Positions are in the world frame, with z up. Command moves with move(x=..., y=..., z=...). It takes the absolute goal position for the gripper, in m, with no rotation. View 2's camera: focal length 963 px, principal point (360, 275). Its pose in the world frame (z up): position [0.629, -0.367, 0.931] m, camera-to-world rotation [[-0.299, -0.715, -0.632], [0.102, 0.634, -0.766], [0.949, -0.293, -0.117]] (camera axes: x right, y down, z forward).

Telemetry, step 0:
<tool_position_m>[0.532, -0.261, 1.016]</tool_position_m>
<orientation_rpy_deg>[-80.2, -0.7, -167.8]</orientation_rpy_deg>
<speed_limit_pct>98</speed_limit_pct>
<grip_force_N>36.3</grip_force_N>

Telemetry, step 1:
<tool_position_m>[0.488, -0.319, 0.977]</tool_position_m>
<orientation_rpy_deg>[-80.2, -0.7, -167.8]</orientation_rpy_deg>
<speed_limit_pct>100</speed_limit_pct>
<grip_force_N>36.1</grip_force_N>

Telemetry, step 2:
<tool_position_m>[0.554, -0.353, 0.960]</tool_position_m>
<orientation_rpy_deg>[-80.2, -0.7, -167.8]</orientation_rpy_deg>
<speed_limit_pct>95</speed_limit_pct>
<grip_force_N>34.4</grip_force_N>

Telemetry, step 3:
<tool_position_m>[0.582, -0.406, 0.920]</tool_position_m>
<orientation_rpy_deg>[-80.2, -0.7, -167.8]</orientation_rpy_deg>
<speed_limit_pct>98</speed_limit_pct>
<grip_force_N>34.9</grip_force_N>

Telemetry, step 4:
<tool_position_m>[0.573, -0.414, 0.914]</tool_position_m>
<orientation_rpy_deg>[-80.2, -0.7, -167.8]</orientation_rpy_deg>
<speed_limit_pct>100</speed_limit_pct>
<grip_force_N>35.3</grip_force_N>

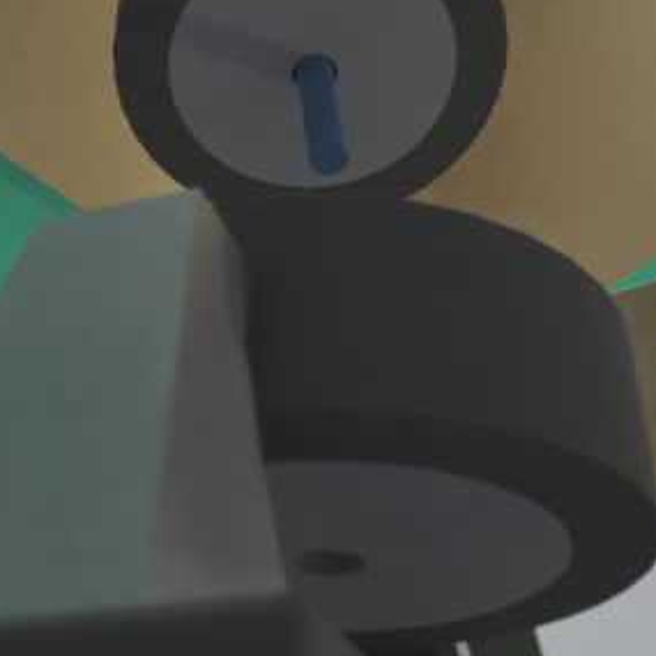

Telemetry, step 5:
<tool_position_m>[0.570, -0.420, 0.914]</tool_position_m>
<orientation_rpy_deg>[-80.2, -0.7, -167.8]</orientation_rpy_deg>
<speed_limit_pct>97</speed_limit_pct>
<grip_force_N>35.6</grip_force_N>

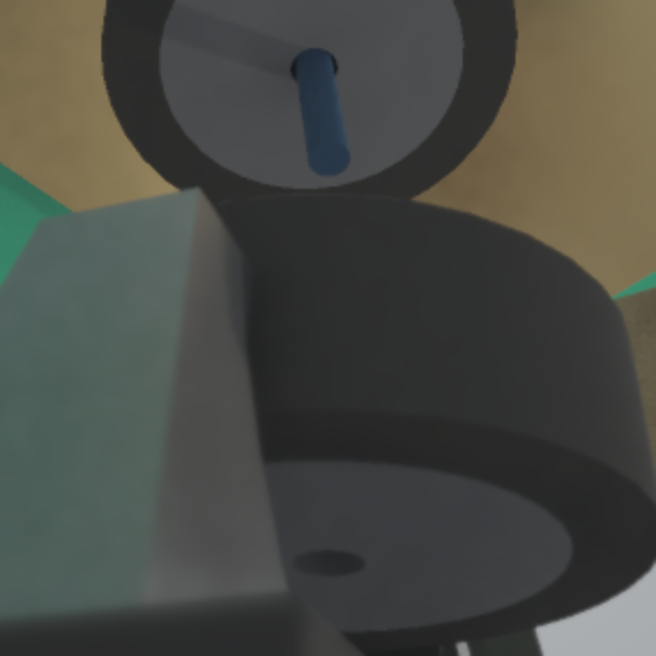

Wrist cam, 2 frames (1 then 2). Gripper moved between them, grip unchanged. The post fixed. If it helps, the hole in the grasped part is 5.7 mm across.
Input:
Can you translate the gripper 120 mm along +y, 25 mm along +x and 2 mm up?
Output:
move(x=0.595, y=-0.300, z=0.916)
